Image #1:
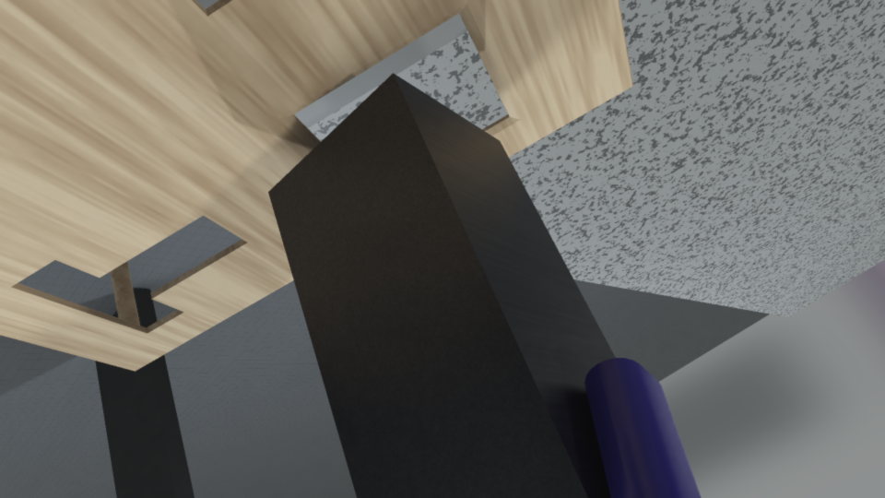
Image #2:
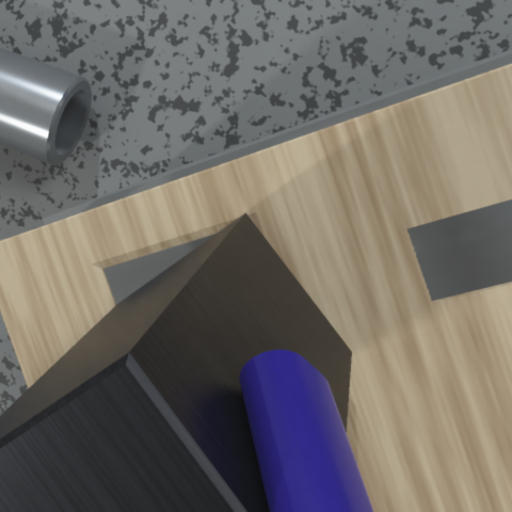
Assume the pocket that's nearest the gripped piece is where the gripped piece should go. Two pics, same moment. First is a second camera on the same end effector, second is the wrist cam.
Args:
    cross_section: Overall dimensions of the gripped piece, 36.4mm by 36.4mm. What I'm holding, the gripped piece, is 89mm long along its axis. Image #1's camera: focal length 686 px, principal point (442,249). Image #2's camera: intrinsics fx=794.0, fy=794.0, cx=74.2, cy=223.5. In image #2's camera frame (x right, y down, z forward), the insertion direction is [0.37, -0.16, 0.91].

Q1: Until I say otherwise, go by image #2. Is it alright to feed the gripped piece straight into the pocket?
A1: Not yet. Twist the gripped piece 18 deg clockwise, as seen from its tail end. Move the gripped piece 8 mm left and 3 mm toward the bottom of the picture. Then push it straight in.
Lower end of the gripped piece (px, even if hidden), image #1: (388,162)
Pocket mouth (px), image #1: (412,119)
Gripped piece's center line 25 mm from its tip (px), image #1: (427,256)
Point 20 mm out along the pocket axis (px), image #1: (447,189)
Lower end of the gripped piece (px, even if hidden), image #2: (229,325)
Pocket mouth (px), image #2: (199,324)
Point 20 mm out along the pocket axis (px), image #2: (177,350)
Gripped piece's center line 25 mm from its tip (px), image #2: (208,365)
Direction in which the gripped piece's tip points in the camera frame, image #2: [0.34, -0.19, 0.92]
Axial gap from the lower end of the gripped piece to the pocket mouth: 7 mm
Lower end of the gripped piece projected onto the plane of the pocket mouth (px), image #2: (235,316)
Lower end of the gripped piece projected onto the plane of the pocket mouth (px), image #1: (377,138)
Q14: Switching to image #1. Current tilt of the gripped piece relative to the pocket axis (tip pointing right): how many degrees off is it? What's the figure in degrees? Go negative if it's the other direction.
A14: 1
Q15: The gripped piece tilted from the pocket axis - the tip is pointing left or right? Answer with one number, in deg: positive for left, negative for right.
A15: -1
